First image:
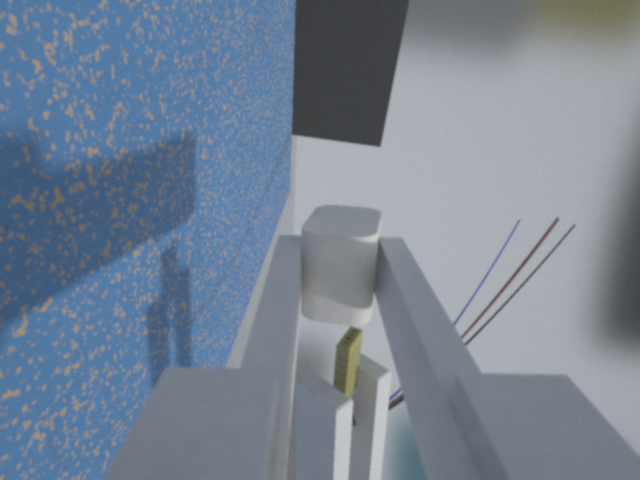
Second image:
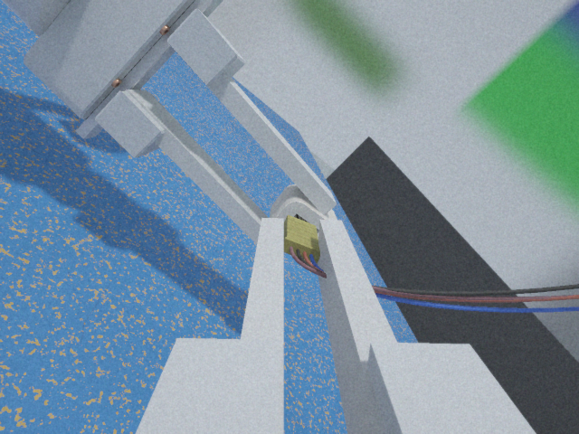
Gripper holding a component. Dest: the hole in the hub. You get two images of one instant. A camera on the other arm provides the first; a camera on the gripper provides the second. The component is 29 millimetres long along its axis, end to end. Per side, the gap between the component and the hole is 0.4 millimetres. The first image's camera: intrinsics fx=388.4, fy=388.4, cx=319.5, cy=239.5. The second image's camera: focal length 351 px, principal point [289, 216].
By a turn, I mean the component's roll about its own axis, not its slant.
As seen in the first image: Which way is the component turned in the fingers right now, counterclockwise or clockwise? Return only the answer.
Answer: counterclockwise

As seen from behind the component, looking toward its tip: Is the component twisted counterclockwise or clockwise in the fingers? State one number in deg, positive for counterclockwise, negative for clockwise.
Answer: -21
